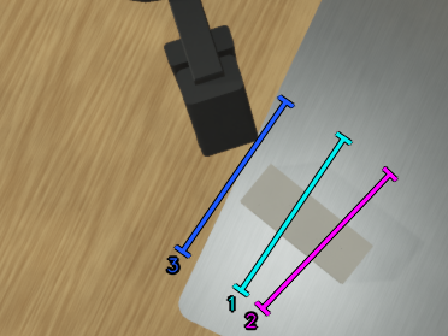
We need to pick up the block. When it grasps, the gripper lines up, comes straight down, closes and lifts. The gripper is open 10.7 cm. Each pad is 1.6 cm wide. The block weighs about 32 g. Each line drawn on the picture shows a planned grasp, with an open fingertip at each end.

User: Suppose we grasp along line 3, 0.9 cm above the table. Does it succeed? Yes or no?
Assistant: No
